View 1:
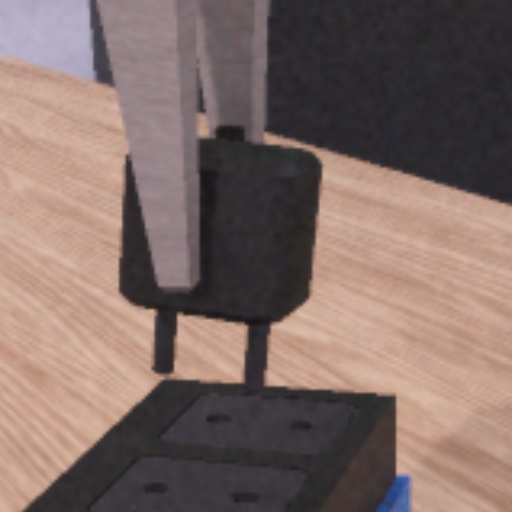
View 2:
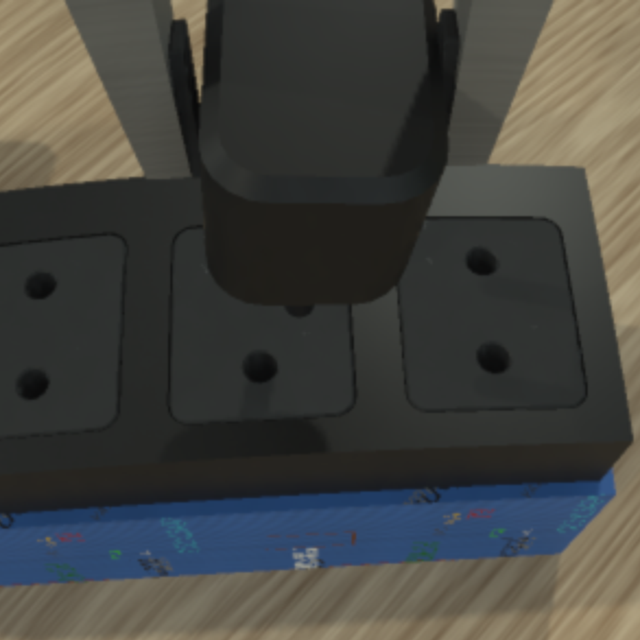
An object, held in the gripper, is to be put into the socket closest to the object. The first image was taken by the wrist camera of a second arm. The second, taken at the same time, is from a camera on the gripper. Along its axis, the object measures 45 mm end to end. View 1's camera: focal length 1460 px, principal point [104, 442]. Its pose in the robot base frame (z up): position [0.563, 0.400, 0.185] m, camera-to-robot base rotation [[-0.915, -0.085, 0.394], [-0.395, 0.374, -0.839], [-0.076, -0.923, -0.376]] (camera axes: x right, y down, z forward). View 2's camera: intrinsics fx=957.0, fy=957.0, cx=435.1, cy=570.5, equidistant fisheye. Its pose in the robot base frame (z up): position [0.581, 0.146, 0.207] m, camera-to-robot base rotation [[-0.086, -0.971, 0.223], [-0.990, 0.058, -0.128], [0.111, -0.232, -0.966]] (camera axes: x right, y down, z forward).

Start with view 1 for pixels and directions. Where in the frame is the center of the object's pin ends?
[207, 380]
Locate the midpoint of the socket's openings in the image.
[200, 491]
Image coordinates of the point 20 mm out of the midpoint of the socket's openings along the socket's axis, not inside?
[195, 397]
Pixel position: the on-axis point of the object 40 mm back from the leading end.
[222, 177]
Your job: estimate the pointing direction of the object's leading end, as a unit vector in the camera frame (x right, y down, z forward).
[-0.05, 0.94, 0.35]
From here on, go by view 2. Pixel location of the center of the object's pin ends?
[297, 246]
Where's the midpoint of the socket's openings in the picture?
[260, 315]
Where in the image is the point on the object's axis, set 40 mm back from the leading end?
[320, 86]
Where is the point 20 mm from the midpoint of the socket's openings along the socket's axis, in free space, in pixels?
[252, 251]
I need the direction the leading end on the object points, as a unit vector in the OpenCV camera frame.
[-0.19, 0.14, 0.97]
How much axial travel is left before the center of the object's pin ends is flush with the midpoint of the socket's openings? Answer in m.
0.0211 m
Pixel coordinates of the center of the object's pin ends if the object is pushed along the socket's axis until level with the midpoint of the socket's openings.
[300, 314]
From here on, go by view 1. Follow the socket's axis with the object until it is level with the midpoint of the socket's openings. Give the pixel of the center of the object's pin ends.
[212, 478]
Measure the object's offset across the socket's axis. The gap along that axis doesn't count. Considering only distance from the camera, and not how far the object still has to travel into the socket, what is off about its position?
It is too far from the camera
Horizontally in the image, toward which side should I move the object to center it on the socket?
The left.
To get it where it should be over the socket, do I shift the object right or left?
left
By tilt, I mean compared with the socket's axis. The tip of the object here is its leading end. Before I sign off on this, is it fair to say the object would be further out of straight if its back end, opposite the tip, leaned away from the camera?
Yes
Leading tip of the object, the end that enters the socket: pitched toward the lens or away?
Toward the lens
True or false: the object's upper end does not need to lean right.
true
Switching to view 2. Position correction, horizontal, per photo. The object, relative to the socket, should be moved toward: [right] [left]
Left
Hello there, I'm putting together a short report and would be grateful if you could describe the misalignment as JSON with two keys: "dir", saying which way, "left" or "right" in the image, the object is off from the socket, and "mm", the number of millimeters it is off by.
{"dir": "right", "mm": 6.7}
